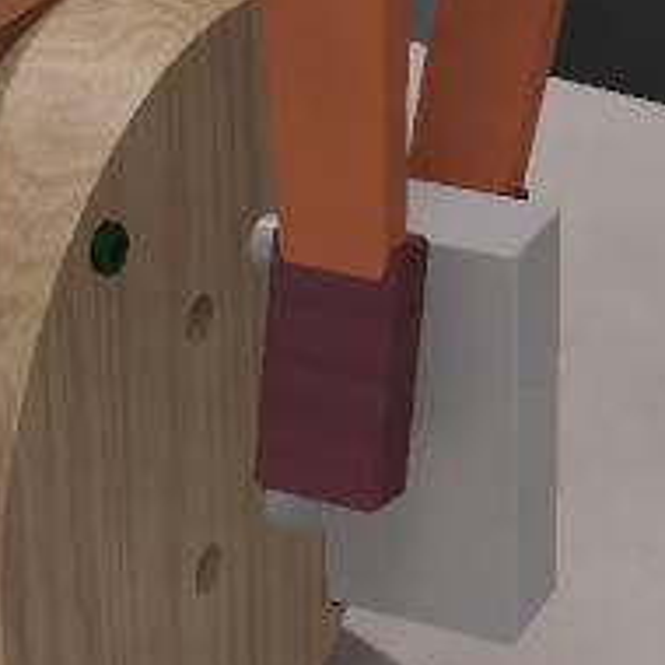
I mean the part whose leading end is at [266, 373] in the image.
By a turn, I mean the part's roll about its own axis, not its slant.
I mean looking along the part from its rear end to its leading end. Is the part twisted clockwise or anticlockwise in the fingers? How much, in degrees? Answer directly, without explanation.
Anticlockwise, 15°
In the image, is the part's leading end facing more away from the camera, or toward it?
Away
